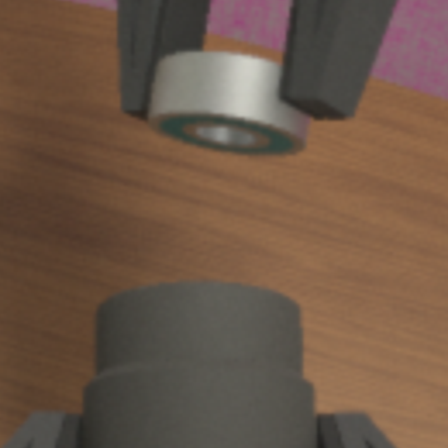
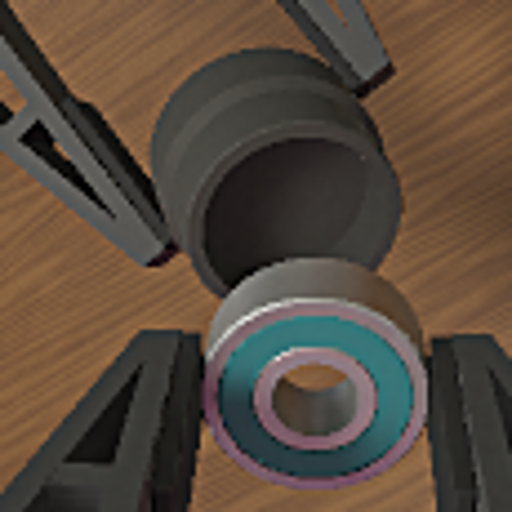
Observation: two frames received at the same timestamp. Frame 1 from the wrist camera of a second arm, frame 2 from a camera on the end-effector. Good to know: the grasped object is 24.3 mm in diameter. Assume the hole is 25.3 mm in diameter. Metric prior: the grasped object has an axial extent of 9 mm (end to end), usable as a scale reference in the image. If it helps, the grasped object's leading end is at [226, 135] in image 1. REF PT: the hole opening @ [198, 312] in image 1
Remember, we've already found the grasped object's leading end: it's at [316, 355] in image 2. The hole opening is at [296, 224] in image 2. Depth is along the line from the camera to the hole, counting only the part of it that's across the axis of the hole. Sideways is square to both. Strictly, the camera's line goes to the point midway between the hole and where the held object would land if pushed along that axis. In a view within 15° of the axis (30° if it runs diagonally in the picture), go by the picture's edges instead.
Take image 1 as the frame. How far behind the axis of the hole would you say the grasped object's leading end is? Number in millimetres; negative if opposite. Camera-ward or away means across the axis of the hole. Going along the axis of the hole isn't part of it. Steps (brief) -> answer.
Image 1: leading end at [226, 135], hole at [198, 312]
Image 2: leading end at [316, 355], hole at [296, 224]
Let g be the gap along the axis, d the offset away from image 1's camera, and s the offset to the right in image 1
s ≈ 4.4 mm
In image 1 it looks 26.8 mm out along the axis: 0.96 g - 0.28 d + 0.01 s = 26.8
In image 2 it looks 13.9 mm out along the axis: 0.55 g + 0.81 d + 0.19 s = 13.9
Solving: g = 27.2 mm, d = -2.3 mm
Answer: -2.3

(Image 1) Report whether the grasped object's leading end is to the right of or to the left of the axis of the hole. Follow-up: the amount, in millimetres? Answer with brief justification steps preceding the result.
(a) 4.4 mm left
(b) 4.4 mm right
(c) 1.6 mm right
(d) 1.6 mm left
Leading end at [226, 135], hole at [198, 312]
Gap along the axis ≈ 27.3 mm
Pushed straight in, it lands at [229, 307]
Its miss has a component of 30.7 px to the right
Scale that way ≈ 7.03 px/mm
Offset = 30.7 / 7.03 = 4.4 mm
Answer: b

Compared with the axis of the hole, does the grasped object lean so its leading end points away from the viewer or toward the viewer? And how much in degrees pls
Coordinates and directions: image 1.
away, 14°

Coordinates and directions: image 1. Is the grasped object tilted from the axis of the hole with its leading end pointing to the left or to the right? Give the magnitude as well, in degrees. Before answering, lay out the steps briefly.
Leading end at [226, 135]
10 mm back along its center line: [236, 74]
If it were straight, that would be at [225, 79]
The difference has a component of 10.6 px to the right
At about 6.46 px/mm, that's 10.6 / 6.46 = 1.6 mm
Its back end leans asin(1.6 / 10) = 9° that way, so its leading end points to the left
Answer: left, 9°

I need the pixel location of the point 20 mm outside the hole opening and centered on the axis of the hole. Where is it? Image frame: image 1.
[198, 185]

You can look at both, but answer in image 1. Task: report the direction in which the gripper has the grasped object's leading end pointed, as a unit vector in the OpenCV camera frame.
[-0.16, 0.99, -0.01]

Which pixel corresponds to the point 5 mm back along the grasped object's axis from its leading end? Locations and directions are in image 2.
[315, 379]

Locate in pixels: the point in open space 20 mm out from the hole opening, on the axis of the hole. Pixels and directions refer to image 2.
[339, 307]

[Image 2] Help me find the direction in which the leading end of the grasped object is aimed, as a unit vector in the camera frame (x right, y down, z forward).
[-0.01, -0.44, 0.90]

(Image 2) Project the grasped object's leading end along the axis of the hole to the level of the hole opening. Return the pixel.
[260, 234]
